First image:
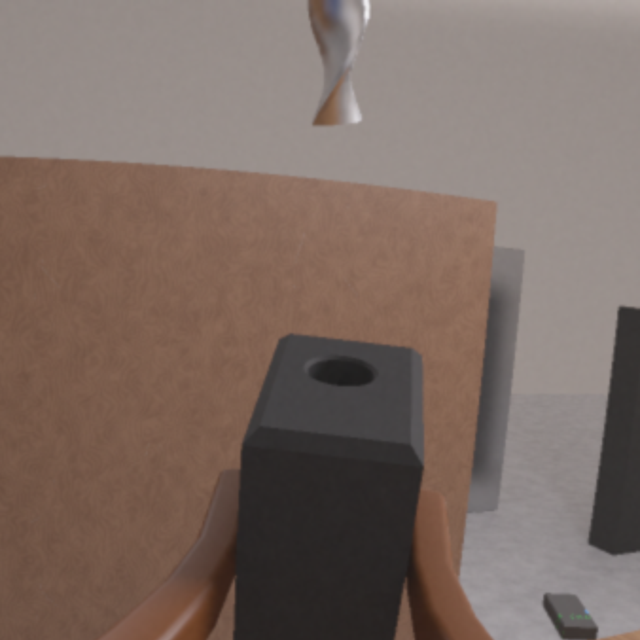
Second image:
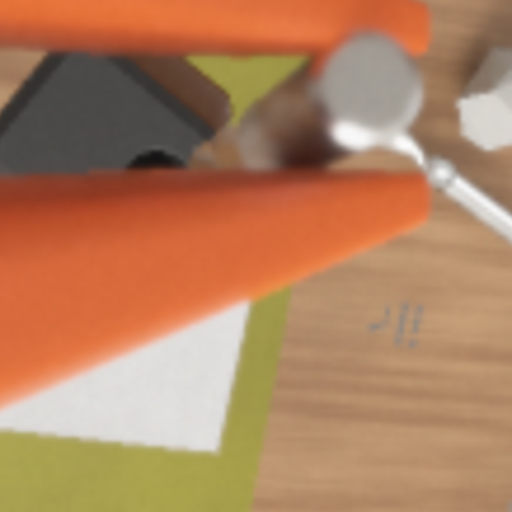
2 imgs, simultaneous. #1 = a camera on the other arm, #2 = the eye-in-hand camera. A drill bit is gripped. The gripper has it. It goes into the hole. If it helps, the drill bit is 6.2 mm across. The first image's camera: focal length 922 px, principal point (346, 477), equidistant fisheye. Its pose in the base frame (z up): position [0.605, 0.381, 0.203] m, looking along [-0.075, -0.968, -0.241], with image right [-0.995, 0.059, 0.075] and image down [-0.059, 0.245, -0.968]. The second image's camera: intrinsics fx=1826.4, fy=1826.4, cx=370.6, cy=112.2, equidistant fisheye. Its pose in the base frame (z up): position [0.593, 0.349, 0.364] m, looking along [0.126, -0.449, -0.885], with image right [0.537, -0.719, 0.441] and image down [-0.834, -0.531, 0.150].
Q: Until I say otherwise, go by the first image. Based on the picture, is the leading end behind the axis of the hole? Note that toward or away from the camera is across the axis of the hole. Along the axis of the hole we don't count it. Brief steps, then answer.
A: Leading end at (336, 121), hole at (341, 370)
Gap along the axis ≈ 28.1 mm
Pushed straight in, it lands at (313, 364)
Its miss has a component of 3.1 px away from the viewer
Scale that way ≈ 3.53 px/mm
Offset = 3.1 / 3.53 = 0.9 mm
Final answer: yes
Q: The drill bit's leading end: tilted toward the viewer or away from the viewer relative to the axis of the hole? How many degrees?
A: 4° away
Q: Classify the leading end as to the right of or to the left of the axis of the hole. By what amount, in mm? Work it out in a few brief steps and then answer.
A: Leading end at (336, 121), hole at (341, 370)
Gap along the axis ≈ 28.1 mm
Pushed straight in, it lands at (313, 364)
Its miss has a component of 28.4 px to the left
Scale that way ≈ 8.73 px/mm
Offset = 28.4 / 8.73 = 3.3 mm
Final answer: 3.3 mm left
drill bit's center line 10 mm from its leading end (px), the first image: (337, 28)
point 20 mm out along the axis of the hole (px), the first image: (359, 200)
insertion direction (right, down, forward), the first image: [-0.10, 0.86, 0.51]
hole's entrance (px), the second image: (156, 187)
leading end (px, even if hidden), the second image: (216, 177)
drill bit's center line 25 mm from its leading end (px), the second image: (256, 152)
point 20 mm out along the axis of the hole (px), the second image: (177, 196)
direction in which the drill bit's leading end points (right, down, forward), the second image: [-0.20, 0.11, 0.97]
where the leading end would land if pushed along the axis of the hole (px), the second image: (182, 167)
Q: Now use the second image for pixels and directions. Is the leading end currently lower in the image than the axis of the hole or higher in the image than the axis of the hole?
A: higher
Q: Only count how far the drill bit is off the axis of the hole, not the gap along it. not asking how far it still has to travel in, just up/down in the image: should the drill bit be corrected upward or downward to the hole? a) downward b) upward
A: a
